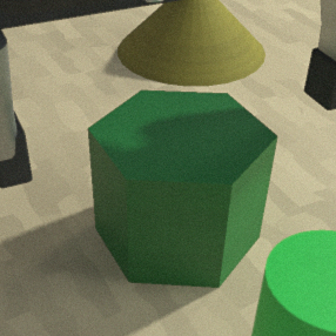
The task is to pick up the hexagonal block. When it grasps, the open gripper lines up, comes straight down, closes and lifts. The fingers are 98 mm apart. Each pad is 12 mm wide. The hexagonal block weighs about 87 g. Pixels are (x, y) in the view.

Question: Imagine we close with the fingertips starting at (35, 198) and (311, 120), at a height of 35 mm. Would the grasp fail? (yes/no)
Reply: no
